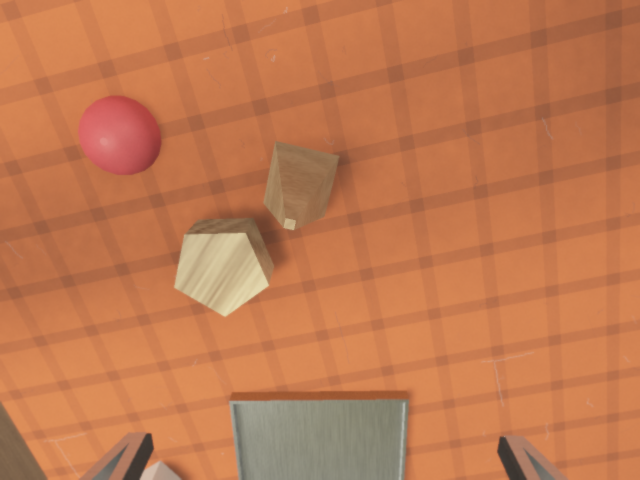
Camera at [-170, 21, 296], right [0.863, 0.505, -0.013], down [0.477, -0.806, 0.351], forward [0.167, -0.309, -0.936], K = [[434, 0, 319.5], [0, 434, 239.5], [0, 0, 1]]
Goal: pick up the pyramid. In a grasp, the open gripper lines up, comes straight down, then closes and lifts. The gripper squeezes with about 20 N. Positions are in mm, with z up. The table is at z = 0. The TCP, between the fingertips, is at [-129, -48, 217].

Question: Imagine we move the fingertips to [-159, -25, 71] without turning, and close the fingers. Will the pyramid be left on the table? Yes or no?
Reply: Yes
